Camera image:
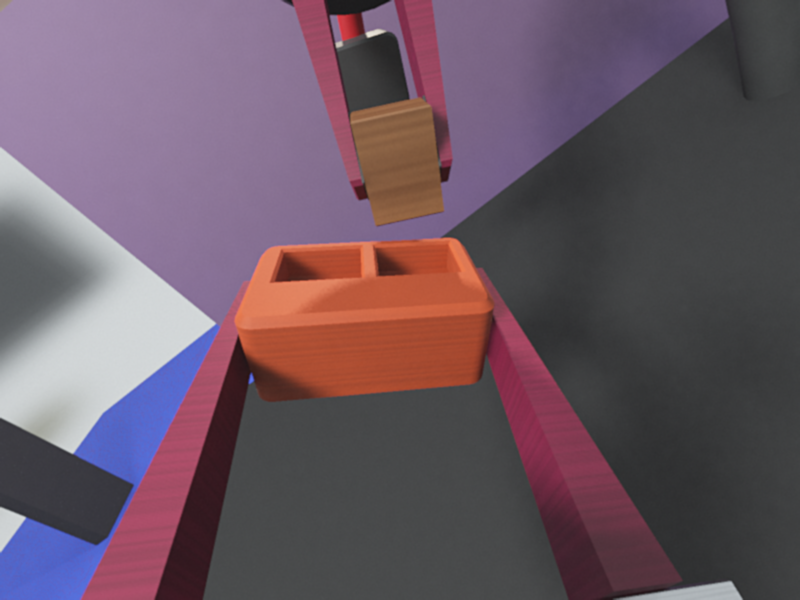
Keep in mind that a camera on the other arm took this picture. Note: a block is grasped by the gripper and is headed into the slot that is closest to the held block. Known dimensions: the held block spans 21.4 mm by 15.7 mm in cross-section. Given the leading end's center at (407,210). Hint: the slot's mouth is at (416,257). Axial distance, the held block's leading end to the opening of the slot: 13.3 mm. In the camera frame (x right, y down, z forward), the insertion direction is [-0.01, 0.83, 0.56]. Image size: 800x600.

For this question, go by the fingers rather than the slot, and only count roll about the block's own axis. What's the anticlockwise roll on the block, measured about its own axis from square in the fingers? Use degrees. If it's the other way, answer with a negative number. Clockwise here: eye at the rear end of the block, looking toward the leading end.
0.0

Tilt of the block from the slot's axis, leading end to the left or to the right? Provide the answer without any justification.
Right

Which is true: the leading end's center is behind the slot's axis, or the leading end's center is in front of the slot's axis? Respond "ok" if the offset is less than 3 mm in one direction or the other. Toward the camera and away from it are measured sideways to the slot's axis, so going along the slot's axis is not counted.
Behind

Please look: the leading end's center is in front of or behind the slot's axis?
Behind

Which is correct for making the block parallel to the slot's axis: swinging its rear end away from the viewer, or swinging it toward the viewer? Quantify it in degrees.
Away, 1.9 deg
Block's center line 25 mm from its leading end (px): (391,127)
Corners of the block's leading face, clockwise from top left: (374,208), (433,195), (442,212), (377,226)
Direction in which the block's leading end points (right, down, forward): [0.17, 0.80, 0.58]
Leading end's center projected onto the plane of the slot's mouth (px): (406,247)
